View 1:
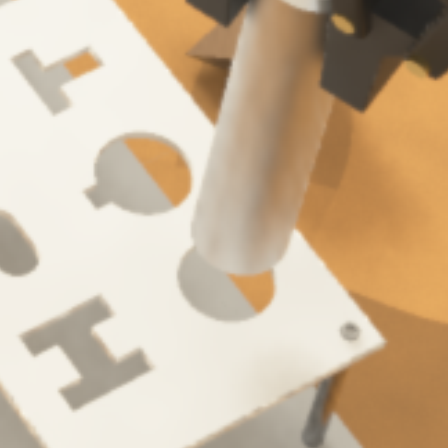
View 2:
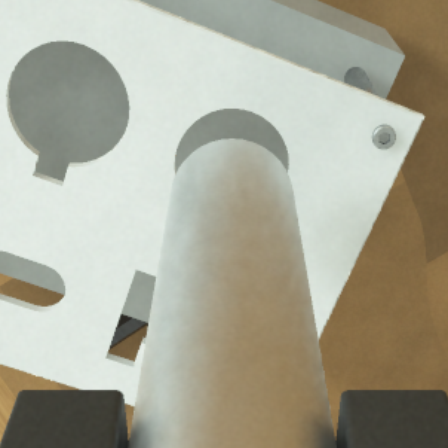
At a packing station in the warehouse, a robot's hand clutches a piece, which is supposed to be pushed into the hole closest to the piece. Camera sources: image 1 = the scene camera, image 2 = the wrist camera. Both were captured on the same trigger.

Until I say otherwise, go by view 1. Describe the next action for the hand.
It's lined up and straight, so slide it straight in.
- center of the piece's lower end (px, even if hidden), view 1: (238, 238)
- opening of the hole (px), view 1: (226, 279)
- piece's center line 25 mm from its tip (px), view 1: (257, 171)
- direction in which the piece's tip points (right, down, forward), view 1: [-0.05, 0.56, 0.82]
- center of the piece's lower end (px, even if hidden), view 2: (231, 196)
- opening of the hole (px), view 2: (231, 167)
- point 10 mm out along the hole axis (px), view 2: (231, 185)
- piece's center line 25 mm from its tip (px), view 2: (232, 254)
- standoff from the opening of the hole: 16.1 mm
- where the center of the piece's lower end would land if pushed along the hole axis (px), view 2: (231, 167)
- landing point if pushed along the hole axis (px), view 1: (226, 279)
